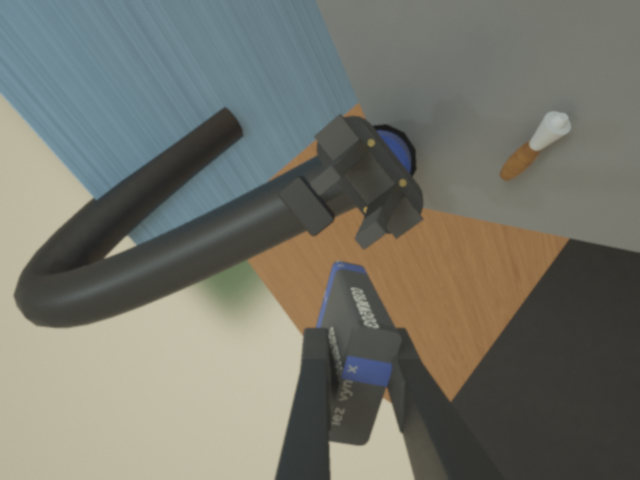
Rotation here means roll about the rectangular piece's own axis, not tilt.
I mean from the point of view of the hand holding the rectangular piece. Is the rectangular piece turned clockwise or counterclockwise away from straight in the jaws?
Clockwise
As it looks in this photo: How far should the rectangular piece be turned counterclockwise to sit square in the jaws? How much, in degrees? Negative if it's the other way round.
14
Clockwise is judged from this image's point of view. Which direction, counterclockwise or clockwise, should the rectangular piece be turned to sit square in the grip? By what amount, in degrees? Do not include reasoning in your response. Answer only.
Counterclockwise, 14°
